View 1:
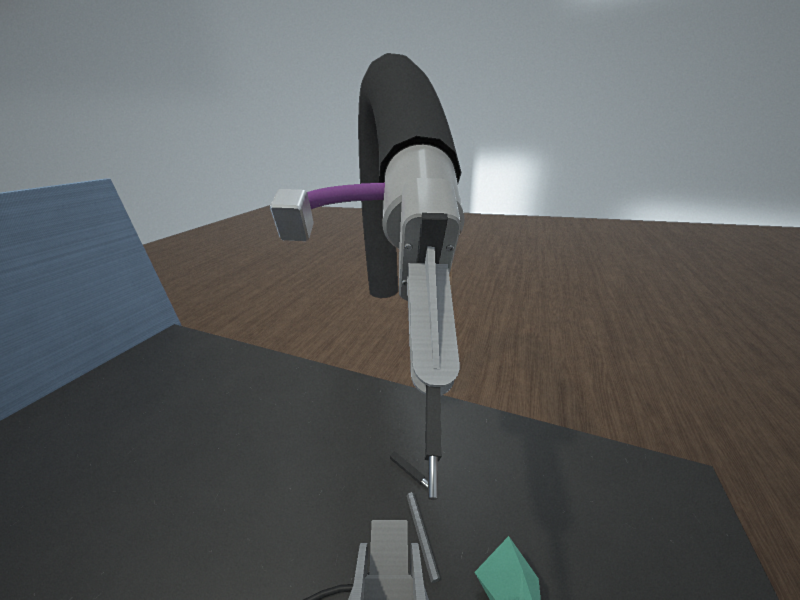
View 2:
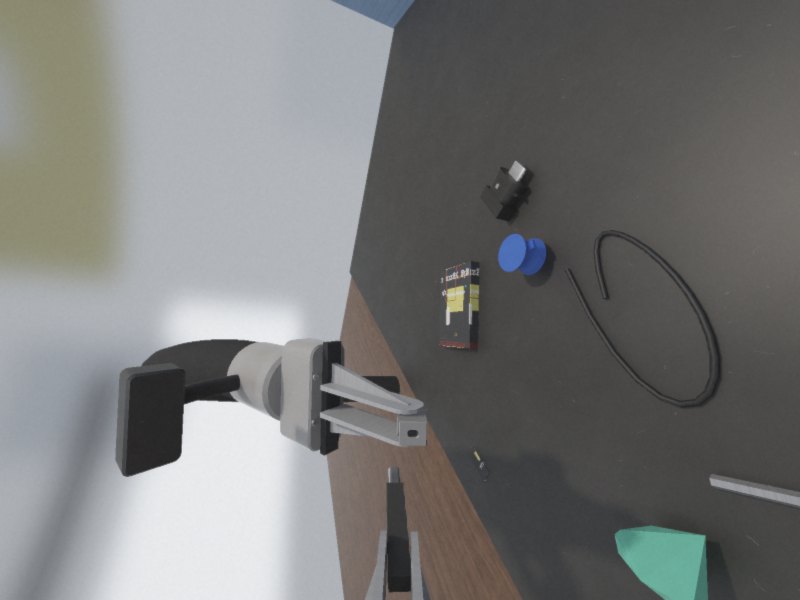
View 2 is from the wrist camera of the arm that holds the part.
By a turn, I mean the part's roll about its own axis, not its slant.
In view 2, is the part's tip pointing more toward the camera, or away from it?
Away
